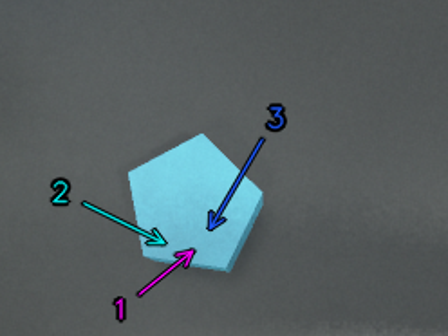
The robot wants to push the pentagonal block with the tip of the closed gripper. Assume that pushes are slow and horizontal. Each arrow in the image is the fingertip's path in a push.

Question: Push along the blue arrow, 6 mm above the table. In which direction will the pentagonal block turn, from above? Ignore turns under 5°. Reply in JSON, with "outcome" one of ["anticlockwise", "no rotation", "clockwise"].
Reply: {"outcome": "clockwise"}
